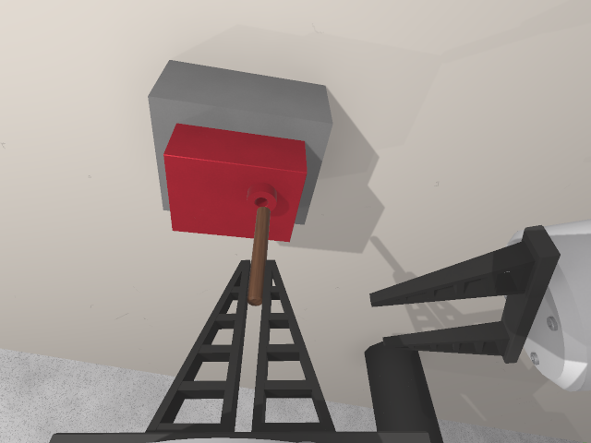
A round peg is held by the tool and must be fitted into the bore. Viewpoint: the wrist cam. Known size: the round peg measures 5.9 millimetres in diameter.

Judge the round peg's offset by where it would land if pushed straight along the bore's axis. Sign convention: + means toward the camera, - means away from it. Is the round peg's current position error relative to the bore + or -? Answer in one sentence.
The error is +.

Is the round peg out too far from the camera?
No

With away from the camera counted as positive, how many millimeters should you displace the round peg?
5.7 mm

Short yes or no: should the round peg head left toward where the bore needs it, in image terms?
Yes

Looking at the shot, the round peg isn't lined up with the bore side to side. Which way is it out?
Right

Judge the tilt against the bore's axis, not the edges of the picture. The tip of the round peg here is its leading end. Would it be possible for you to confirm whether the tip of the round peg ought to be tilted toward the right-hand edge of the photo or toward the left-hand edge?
It ought to be tilted toward the left-hand edge.

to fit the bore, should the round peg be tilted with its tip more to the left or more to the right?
left

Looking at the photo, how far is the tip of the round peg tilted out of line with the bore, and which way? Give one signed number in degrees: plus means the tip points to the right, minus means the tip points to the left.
2°
